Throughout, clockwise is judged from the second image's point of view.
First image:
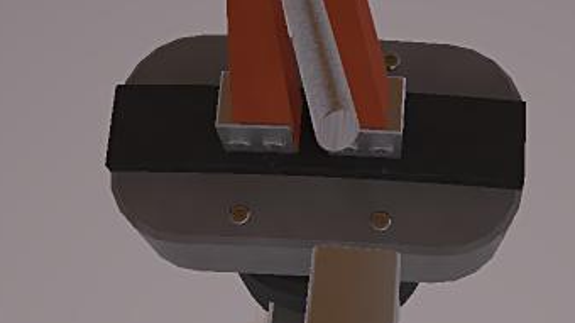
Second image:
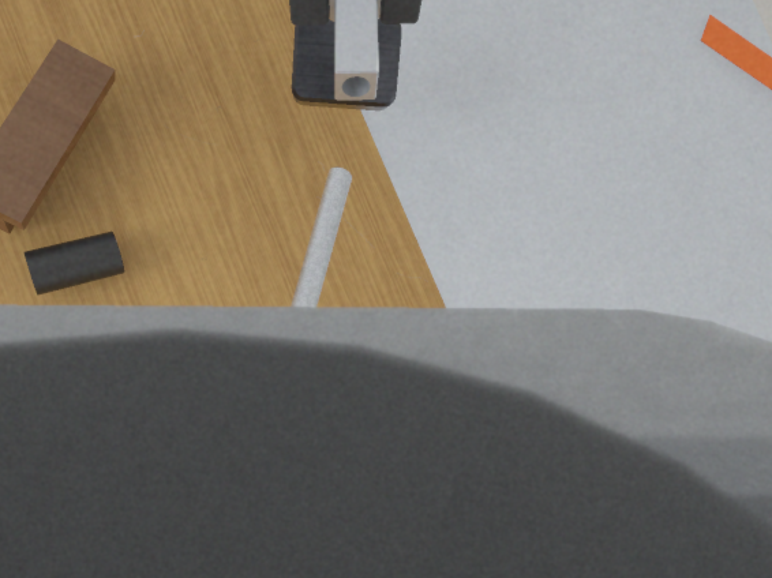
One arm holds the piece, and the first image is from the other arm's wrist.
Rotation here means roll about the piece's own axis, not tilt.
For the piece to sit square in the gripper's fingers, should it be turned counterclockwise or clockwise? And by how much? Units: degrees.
clockwise, 4°

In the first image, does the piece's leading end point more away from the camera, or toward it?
toward
